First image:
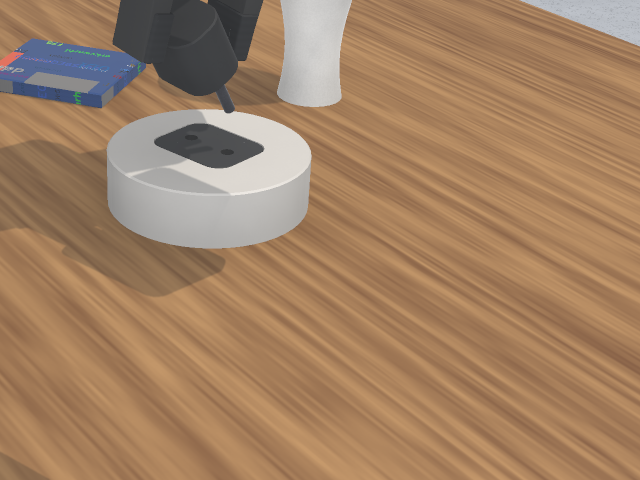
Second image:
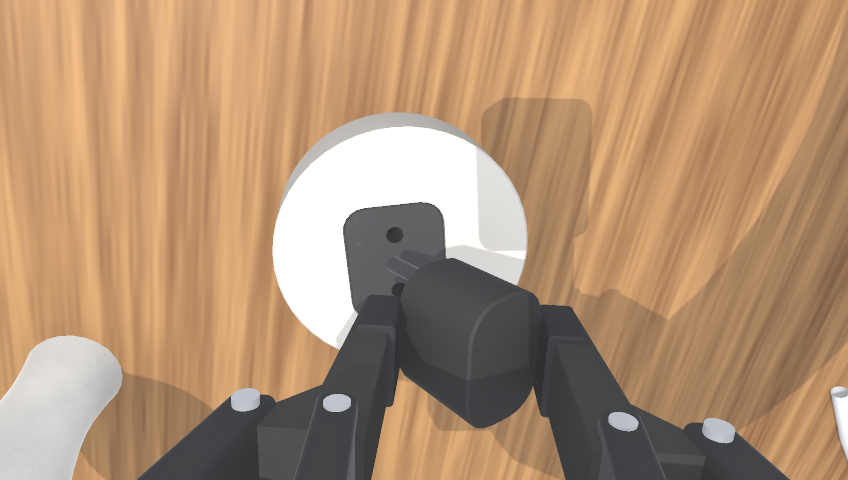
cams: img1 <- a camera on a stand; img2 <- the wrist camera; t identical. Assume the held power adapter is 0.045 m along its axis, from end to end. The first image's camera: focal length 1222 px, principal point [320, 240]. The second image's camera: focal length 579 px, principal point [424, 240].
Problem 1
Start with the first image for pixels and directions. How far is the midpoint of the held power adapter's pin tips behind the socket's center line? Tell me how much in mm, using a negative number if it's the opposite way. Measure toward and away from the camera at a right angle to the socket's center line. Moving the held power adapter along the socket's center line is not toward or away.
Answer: 3.5

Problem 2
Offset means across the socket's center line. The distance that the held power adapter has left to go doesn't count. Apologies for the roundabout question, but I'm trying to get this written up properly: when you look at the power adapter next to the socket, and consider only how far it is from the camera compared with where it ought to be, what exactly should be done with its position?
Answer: Move it closer to the camera

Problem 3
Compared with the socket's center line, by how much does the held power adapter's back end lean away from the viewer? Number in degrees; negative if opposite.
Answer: -23.6

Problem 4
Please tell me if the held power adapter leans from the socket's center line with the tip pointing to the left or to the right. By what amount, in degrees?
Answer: Right, 19.3°

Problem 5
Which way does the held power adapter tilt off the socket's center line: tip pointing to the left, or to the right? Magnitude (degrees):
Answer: Right, 19.3°

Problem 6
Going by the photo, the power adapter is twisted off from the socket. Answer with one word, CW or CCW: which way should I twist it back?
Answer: CCW

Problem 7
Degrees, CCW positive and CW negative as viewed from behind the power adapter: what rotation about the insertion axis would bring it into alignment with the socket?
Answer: 6.3°

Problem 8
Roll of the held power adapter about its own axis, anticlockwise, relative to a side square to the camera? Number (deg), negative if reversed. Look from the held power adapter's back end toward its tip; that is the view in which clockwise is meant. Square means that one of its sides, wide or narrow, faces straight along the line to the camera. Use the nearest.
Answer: 27.2
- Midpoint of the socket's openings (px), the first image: [209, 144]
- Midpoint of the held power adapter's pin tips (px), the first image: [213, 101]
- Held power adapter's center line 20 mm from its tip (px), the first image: [196, 65]
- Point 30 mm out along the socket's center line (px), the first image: [210, 72]
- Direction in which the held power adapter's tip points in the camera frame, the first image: [0.25, 0.58, 0.78]
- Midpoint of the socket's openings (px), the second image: [397, 263]
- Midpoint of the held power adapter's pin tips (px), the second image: [391, 294]
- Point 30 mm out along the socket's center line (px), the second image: [409, 311]
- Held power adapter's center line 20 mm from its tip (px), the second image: [436, 320]
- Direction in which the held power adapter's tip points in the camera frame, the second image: [-0.62, -0.27, 0.73]
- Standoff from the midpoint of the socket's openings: 17.0 mm
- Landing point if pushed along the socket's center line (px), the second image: [386, 268]
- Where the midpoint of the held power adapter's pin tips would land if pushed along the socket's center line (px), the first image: [212, 141]
